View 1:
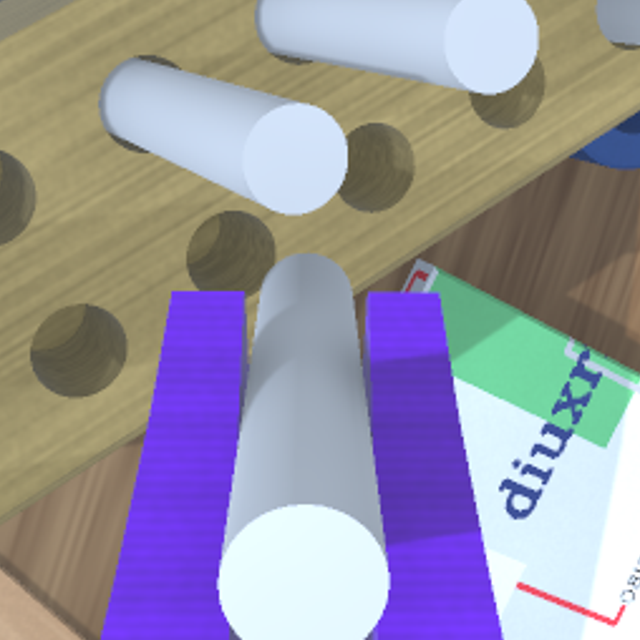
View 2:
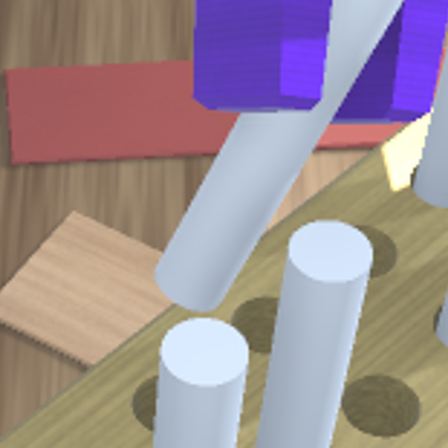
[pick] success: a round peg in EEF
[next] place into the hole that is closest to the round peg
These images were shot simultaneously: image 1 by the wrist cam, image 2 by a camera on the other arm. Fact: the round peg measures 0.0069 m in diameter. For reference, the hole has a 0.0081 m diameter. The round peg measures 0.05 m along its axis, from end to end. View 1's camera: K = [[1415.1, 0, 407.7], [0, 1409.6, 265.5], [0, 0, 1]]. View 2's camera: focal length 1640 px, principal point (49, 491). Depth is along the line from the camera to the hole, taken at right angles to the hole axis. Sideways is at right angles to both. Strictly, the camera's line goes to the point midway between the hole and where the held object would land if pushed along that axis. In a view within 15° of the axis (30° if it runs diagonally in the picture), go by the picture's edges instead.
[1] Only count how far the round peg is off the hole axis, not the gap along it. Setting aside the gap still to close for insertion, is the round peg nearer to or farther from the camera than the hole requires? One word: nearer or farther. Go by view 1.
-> nearer
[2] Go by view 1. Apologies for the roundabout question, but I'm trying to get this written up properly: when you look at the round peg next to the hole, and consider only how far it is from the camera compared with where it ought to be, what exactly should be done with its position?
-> Move it farther from the camera
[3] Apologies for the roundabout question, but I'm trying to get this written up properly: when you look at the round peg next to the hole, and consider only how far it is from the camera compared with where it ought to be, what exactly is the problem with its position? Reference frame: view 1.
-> It's too close to the camera
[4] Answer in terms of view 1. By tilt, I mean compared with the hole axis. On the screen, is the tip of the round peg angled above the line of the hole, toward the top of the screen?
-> Yes
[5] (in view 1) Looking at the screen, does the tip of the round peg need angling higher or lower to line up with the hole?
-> Lower
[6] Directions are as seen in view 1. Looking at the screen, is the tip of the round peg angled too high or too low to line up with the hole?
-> Too high
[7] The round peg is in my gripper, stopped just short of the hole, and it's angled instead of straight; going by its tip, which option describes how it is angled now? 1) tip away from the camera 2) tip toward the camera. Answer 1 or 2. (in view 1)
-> 1
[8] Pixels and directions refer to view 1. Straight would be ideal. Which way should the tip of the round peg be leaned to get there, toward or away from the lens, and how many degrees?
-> Toward the lens, 18°
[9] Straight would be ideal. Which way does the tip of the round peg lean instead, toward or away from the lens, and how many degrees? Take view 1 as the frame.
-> Away from the lens, 18°
